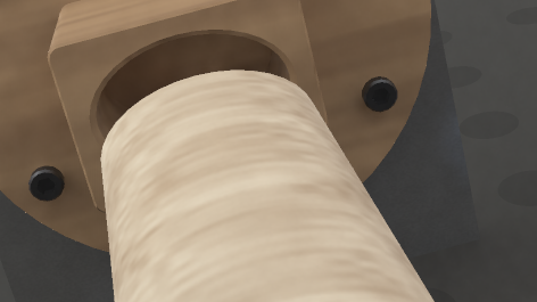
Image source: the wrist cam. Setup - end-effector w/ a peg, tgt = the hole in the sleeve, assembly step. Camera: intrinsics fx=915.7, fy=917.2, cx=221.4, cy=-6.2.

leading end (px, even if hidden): (209, 139)
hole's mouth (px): (194, 102)
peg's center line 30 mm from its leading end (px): (251, 263)
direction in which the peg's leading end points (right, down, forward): [-0.17, -0.32, 0.93]
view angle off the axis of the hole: 22 deg
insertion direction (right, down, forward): [-0.09, -0.26, 0.96]
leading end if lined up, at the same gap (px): (200, 143)
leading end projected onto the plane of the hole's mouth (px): (202, 99)
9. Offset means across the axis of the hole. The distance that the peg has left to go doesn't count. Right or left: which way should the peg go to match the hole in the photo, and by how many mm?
Left, 1.4 mm
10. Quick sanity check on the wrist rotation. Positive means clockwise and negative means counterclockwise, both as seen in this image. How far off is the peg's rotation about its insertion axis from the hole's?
2°
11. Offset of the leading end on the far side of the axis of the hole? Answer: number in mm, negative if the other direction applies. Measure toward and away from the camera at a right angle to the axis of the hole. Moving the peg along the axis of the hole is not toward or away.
-0.3
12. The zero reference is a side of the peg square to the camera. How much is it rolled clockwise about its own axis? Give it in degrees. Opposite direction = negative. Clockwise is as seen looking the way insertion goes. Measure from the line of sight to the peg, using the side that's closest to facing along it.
+5
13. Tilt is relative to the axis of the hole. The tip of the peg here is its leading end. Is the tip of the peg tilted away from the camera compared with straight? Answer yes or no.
no
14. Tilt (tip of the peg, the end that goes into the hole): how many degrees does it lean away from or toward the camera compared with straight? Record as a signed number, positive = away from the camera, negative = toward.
-4°
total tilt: 6 deg
